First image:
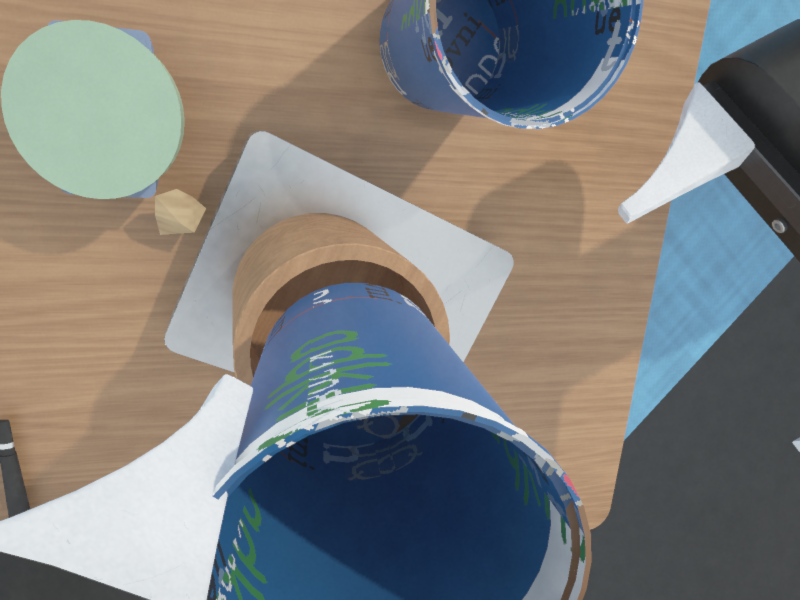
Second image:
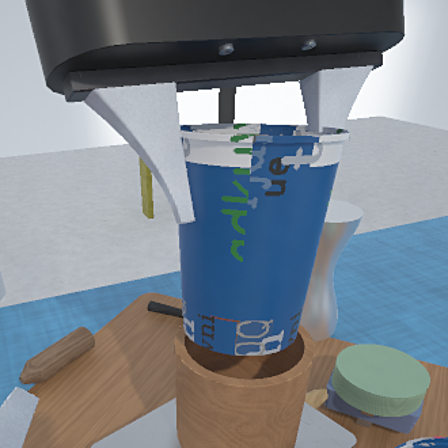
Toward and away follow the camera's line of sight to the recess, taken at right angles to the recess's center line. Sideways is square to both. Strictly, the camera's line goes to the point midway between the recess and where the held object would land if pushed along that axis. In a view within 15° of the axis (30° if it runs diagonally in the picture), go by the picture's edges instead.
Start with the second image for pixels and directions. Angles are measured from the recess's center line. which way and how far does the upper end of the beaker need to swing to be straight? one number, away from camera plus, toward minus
-7°
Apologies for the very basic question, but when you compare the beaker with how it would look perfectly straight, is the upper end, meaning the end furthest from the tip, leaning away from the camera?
Yes
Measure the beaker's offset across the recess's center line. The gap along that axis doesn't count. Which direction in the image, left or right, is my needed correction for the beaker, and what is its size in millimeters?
Right, 2.6 mm
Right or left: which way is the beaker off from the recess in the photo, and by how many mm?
Left, 2.6 mm
